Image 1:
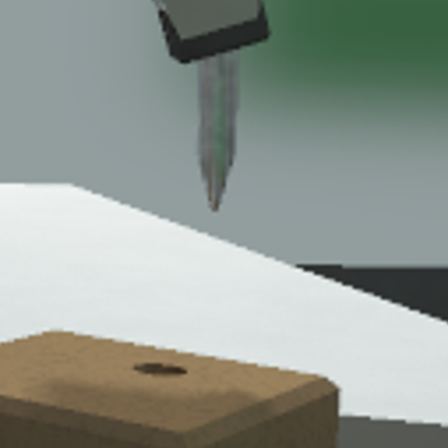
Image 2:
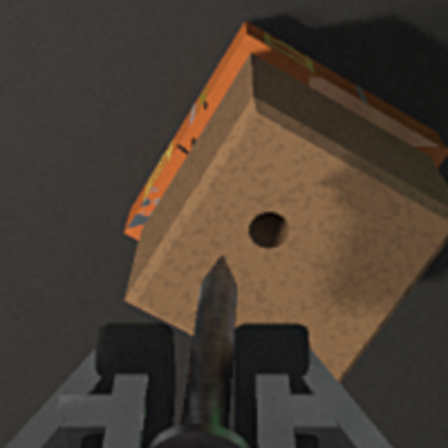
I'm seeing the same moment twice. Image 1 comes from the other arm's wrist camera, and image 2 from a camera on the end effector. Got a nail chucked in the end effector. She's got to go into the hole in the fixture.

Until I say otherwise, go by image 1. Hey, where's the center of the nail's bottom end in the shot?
[214, 211]
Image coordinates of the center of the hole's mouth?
[160, 369]
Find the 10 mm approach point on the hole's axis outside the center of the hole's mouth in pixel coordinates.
[165, 280]
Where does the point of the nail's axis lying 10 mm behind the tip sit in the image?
[216, 121]
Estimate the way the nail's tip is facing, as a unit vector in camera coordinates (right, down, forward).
[0.00, 0.99, 0.12]
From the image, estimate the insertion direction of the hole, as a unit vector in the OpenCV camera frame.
[-0.03, 0.99, 0.16]
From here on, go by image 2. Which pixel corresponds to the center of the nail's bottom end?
[222, 257]
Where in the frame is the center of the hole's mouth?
[268, 230]
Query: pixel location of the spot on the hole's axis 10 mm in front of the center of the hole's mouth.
[271, 266]
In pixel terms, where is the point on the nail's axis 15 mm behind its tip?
[214, 334]
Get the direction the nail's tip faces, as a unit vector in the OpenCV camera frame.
[0.05, -0.35, 0.94]
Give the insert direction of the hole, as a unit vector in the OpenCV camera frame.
[0.01, -0.31, 0.95]
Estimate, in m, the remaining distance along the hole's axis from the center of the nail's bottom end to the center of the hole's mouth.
0.017 m
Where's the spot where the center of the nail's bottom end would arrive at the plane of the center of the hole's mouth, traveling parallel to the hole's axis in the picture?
[224, 196]
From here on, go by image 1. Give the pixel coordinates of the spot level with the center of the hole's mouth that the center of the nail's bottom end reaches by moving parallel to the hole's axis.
[204, 360]
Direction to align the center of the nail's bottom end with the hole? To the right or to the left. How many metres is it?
left, 0.005 m
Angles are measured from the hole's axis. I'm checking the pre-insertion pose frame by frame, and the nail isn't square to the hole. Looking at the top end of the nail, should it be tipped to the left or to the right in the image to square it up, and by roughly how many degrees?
To the right, about 2°
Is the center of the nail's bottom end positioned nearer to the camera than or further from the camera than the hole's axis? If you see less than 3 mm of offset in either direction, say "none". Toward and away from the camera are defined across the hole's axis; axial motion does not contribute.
further
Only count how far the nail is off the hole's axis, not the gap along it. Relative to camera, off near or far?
Far
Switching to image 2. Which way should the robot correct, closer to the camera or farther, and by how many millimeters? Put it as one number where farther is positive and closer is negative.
+5 mm
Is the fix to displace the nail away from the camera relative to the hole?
Yes
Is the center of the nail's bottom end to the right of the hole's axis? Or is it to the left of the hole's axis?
left
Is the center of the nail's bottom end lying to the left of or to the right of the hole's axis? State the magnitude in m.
left, 0.006 m
